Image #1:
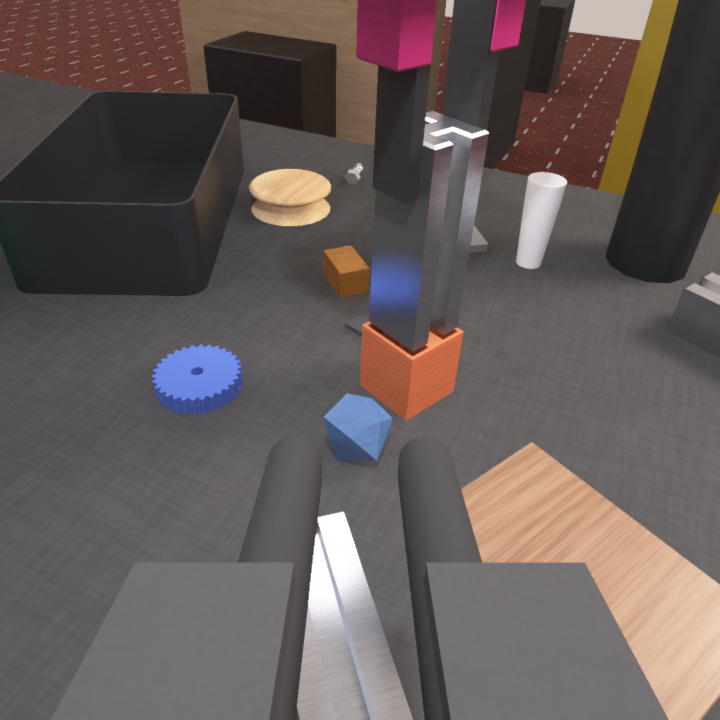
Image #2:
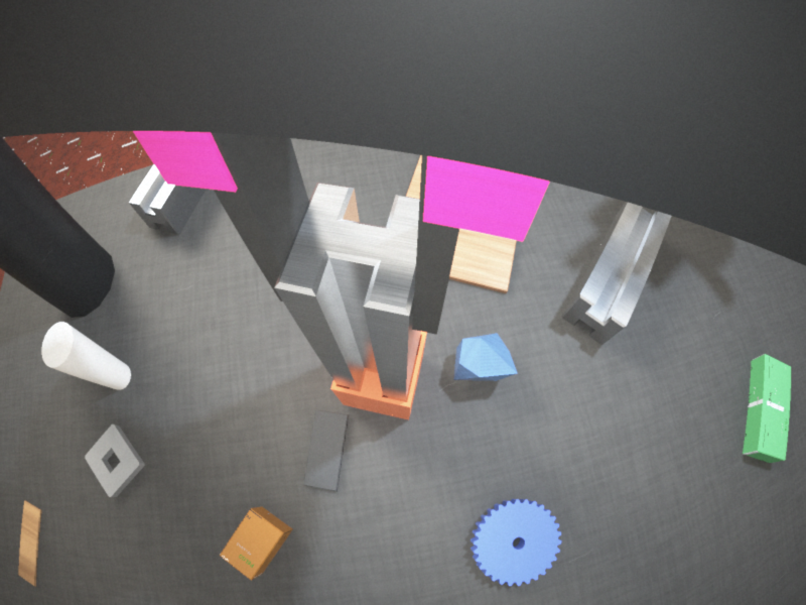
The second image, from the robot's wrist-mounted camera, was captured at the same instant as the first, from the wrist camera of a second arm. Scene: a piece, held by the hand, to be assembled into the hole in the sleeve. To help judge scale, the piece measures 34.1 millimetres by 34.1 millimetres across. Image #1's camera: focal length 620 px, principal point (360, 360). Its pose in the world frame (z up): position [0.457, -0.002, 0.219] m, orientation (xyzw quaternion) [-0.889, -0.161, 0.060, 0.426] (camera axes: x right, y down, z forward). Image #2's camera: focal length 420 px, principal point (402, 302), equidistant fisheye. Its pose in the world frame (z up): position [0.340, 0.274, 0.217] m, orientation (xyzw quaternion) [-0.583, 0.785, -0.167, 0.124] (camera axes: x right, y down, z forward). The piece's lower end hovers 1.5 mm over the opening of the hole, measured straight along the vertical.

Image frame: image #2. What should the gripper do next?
It's lined up and straight, so slide it straight in.
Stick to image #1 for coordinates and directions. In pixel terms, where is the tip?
(412, 325)
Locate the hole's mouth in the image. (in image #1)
(412, 328)
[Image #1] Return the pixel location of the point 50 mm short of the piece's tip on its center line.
(421, 244)
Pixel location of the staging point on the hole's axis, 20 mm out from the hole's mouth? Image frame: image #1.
(415, 297)
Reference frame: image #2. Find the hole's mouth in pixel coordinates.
(379, 360)
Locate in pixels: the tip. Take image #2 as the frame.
(379, 359)
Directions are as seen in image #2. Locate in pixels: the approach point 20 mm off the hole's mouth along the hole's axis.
(377, 347)
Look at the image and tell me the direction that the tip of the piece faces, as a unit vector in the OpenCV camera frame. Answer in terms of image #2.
[0.00, 0.41, 0.91]
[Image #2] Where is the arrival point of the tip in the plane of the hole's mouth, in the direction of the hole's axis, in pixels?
(379, 360)
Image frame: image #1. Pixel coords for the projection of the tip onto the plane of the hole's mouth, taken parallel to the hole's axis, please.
(412, 328)
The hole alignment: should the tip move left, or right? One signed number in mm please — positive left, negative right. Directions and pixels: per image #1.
0.0
